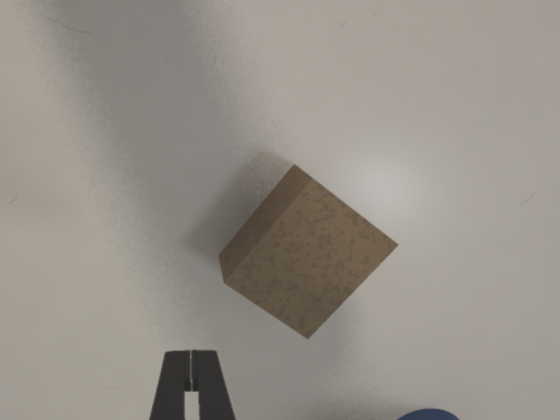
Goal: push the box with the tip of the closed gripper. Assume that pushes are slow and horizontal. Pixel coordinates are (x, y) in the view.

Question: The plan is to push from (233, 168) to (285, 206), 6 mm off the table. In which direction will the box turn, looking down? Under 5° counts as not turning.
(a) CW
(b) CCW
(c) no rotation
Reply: a
